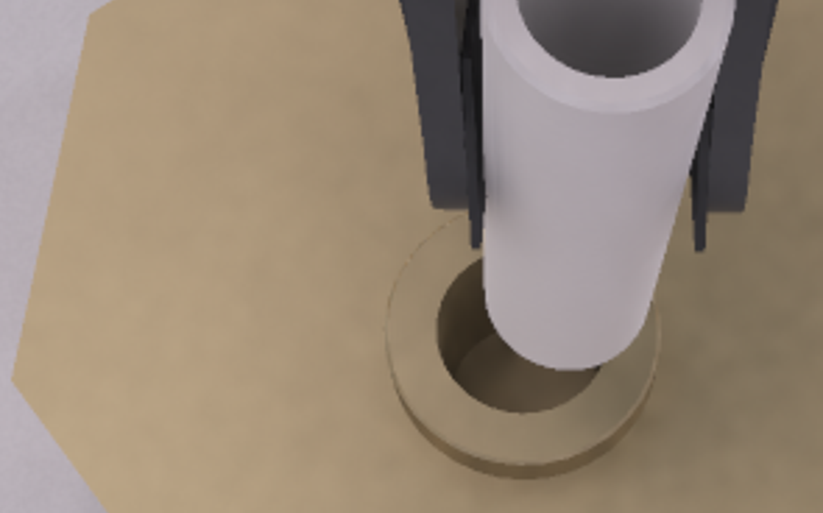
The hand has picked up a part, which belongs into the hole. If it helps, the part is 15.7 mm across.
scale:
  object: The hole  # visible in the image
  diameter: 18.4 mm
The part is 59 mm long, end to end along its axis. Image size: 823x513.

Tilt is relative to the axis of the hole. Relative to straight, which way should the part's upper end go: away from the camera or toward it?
Its upper end should go away from the camera.

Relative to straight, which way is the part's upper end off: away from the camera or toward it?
Its upper end is off toward the camera.

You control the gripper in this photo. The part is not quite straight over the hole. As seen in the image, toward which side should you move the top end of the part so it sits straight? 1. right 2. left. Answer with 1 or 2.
2

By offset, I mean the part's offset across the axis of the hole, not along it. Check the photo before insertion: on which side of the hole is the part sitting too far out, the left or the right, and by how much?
The right, 4.5 mm

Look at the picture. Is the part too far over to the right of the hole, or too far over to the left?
right

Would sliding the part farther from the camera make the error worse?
No

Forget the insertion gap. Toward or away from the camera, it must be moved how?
Away from the camera
